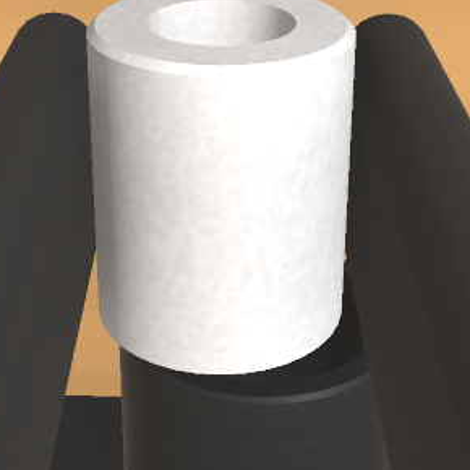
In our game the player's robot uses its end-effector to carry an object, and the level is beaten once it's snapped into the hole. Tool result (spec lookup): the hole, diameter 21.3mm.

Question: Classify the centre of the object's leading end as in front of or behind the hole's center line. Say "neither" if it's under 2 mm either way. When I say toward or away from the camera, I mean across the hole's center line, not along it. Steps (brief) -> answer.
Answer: Leading end at [220, 300], hole at [261, 310]
Gap along the axis ≈ 3.0 mm
Pushed straight in, it lands at [220, 329]
Its miss has a component of 20.3 px toward the viewer
Scale that way ≈ 6.29 px/mm
Offset = 20.3 / 6.29 = 3.2 mm
Answer: in front
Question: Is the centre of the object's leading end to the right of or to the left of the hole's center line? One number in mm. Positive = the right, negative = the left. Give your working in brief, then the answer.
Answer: Leading end at [220, 300], hole at [261, 310]
Gap along the axis ≈ 3.0 mm
Pushed straight in, it lands at [220, 329]
Its miss has a component of 40.5 px to the left
Scale that way ≈ 11.14 px/mm
Offset = 40.5 / 11.14 = 3.6 mm
Answer: -3.6
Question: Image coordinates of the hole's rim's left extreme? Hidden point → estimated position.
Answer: [144, 308]
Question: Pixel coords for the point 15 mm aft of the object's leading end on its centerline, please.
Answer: [220, 144]
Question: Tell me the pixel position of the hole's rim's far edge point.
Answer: [259, 251]
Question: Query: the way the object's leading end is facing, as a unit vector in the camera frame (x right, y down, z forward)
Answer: [0.00, 0.92, 0.38]
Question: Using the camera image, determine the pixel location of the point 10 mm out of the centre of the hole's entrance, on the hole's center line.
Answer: [262, 212]
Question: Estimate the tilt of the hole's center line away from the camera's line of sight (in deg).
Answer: 57 degrees
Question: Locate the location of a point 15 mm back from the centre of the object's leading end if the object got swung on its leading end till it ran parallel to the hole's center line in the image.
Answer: [220, 144]
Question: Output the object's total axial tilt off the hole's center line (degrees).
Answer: 0 degrees
